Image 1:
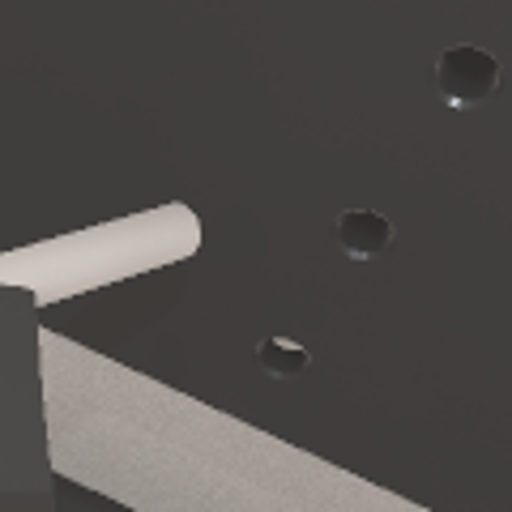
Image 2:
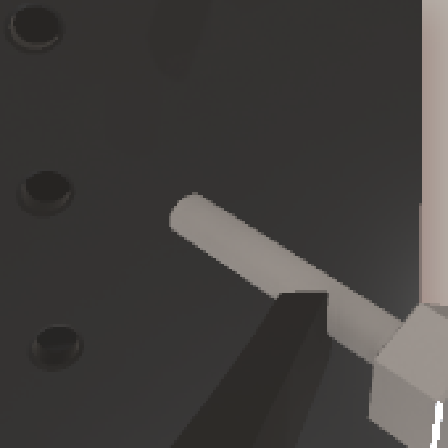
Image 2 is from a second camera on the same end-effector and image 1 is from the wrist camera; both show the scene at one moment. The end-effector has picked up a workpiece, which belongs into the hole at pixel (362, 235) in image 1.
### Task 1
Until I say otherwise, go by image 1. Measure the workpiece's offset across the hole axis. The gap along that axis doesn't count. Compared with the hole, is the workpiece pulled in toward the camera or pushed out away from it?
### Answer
Pulled in
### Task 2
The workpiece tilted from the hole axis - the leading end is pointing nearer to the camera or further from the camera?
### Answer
Further
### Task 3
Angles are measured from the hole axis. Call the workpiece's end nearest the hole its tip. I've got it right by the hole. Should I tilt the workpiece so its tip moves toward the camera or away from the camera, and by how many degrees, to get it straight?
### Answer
Tip toward the camera, 15.7°
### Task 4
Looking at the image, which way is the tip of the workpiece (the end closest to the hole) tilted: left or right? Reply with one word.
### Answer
right
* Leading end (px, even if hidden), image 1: (184, 228)
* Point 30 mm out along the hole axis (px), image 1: (301, 415)
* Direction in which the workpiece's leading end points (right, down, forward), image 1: [0.73, -0.26, 0.64]
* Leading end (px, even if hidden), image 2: (184, 211)
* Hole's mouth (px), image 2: (45, 192)
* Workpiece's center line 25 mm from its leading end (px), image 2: (291, 280)
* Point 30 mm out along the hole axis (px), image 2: (23, 267)
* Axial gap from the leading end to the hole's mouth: 12.9 mm
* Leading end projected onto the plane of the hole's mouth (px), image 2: (181, 185)
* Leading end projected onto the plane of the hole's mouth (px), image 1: (215, 159)
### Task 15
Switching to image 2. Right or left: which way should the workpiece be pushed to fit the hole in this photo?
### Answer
It should be pushed to the left.
